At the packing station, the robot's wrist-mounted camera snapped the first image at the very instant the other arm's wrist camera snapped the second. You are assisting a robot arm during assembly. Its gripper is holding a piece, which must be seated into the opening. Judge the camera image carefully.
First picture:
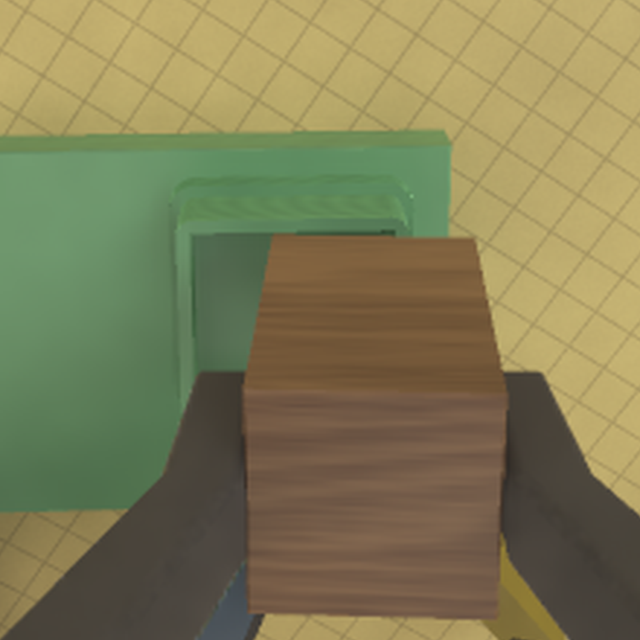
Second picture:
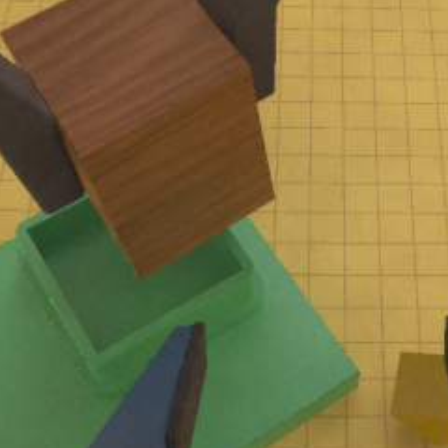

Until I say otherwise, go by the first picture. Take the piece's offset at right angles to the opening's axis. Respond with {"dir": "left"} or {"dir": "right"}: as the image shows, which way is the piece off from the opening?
{"dir": "right"}
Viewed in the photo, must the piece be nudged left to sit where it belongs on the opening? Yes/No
Yes
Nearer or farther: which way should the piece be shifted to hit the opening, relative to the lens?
Farther
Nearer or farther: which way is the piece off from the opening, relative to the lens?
Nearer
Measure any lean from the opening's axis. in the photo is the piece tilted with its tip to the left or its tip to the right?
right
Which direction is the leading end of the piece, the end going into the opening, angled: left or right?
right
